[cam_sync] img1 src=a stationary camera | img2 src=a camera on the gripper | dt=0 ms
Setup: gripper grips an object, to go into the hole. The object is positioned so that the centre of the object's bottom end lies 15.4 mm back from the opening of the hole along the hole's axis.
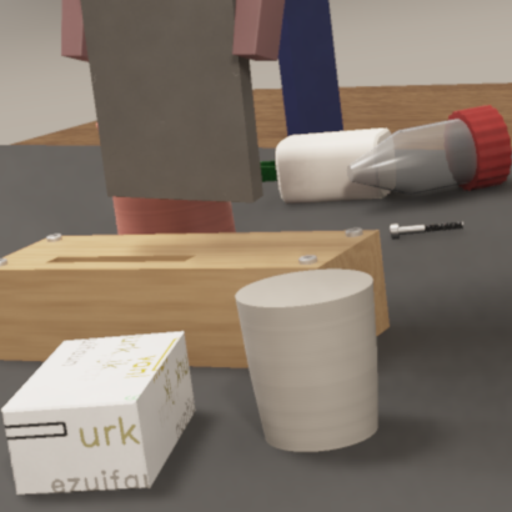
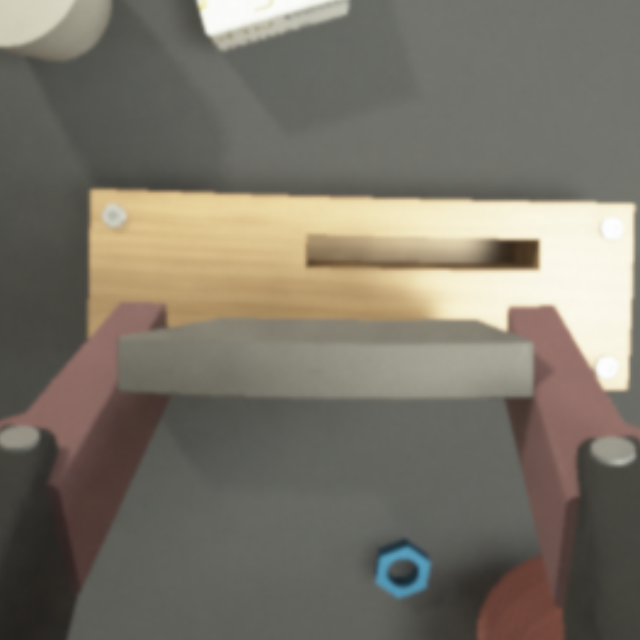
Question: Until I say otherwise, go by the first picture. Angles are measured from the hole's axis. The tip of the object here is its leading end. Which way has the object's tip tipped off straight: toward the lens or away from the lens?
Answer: Away from the lens, by 7°.
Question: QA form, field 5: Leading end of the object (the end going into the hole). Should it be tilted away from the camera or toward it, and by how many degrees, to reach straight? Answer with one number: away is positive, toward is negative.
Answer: -7°
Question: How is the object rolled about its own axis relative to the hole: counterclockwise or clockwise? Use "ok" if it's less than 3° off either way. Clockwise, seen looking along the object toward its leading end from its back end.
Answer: ok
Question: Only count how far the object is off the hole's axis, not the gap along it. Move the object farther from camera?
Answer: No
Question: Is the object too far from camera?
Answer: Yes
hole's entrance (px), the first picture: (119, 259)
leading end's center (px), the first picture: (183, 196)
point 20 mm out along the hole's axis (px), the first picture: (109, 195)
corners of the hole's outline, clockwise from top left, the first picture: (44, 262), (57, 256), (196, 255), (184, 261)
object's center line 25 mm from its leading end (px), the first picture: (174, 116)
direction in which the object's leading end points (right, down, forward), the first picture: [0.14, 0.91, 0.39]
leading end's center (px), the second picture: (349, 336)
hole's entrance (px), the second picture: (425, 253)
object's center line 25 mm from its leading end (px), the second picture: (342, 345)
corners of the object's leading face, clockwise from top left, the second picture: (222, 317), (477, 318), (477, 353), (222, 351)
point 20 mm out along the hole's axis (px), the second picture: (436, 259)
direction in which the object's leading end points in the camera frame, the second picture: [0.00, 0.16, 0.99]
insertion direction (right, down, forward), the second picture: [-0.07, 0.07, 0.99]
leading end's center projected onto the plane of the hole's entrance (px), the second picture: (347, 325)
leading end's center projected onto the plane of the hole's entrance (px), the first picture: (190, 245)
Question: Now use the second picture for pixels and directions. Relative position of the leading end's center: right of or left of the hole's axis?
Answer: left
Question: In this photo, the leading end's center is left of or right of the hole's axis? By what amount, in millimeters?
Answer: left, 17 mm
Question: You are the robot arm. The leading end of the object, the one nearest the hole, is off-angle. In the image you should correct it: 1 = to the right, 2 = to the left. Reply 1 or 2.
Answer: 2
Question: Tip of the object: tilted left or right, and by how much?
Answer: Right by 4°
